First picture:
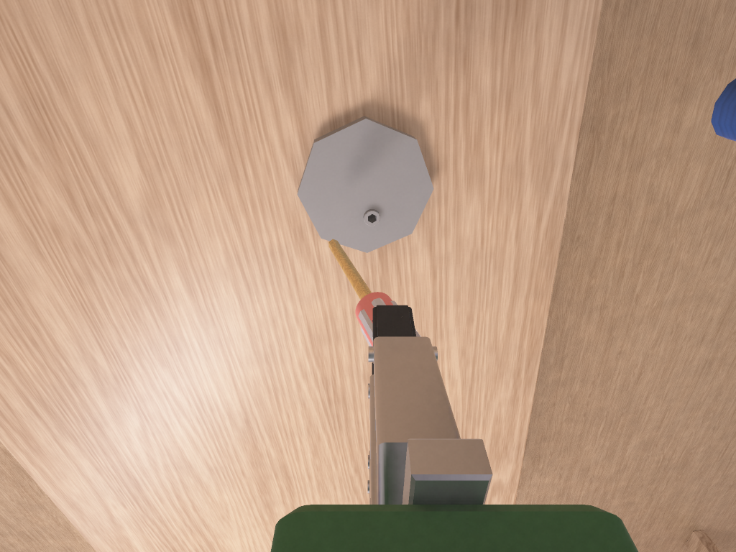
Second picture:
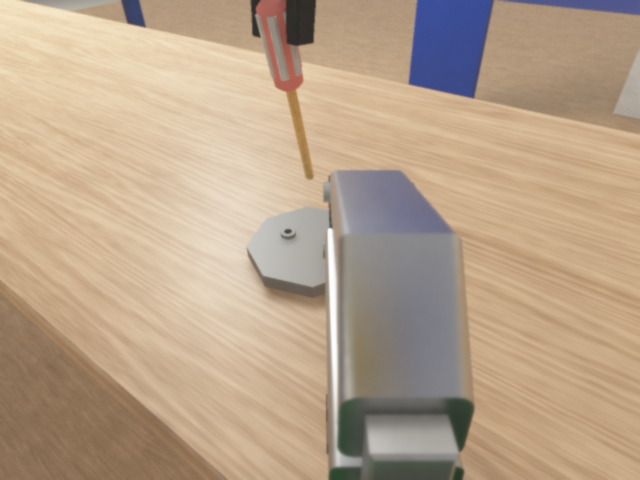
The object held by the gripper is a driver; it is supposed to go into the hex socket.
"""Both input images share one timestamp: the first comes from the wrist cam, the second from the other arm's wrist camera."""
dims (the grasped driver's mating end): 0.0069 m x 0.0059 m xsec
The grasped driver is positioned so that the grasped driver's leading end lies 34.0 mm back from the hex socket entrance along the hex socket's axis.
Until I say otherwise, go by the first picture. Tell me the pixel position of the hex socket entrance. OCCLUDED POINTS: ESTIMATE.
[372, 218]
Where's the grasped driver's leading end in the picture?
[333, 243]
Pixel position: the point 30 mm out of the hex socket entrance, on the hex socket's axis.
[377, 235]
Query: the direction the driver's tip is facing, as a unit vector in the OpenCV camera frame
[-0.31, -0.46, 0.83]
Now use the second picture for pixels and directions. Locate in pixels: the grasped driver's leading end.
[310, 177]
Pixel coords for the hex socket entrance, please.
[288, 231]
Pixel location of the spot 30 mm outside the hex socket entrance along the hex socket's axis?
[285, 199]
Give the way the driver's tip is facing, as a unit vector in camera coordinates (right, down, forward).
[0.15, 0.65, 0.75]
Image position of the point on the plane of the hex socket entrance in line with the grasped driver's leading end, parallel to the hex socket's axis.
[311, 213]
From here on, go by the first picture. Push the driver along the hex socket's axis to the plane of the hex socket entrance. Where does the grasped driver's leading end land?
[331, 223]
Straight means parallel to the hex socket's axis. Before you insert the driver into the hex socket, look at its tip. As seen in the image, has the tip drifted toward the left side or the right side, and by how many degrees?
The left side, 12 degrees
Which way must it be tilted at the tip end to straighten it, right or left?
right
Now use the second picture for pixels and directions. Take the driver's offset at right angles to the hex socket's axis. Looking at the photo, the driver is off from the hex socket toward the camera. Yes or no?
No
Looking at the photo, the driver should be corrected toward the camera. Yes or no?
Yes
